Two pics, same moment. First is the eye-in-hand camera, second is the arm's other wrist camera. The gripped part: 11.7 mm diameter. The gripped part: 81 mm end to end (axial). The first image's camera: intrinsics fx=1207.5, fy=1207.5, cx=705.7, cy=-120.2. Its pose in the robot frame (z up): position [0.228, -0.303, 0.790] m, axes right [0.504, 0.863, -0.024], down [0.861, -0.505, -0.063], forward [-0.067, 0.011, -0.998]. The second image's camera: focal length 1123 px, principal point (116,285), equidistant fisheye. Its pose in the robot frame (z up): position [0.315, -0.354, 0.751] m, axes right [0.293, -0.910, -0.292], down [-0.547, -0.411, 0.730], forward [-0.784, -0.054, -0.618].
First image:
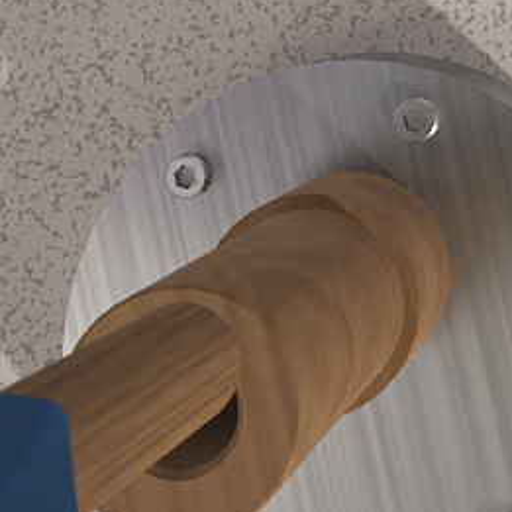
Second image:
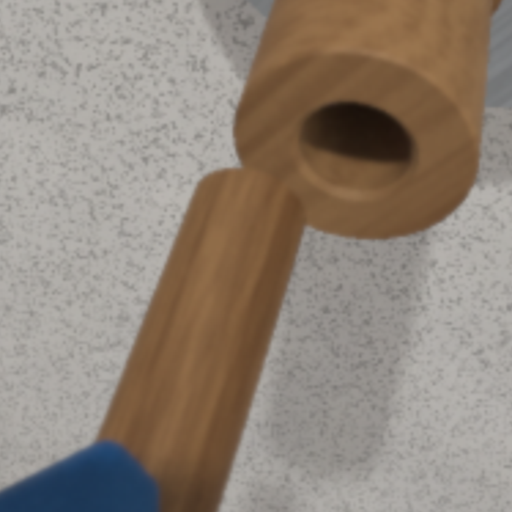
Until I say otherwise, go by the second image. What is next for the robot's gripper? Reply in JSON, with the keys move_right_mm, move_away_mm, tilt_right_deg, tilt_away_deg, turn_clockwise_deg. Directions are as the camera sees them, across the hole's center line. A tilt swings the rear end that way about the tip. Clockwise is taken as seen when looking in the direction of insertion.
{"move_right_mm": 8.9, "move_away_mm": -2.7, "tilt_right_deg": 1, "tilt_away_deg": -2, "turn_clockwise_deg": 0}
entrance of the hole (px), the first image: (178,413)
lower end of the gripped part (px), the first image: (180,365)
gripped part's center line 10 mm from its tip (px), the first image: (128,398)
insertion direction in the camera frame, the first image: [0.02, 0.06, 1.00]
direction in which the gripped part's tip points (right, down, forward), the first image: [0.03, 0.10, 0.99]
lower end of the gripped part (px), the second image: (248,210)
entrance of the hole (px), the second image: (354,152)
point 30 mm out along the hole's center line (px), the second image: (301,380)
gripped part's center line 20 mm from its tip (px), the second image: (194,369)
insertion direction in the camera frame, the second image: [0.29, -0.73, 0.62]
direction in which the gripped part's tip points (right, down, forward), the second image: [0.32, -0.74, 0.59]
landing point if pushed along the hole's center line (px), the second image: (268,148)
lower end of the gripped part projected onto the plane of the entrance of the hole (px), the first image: (222,334)
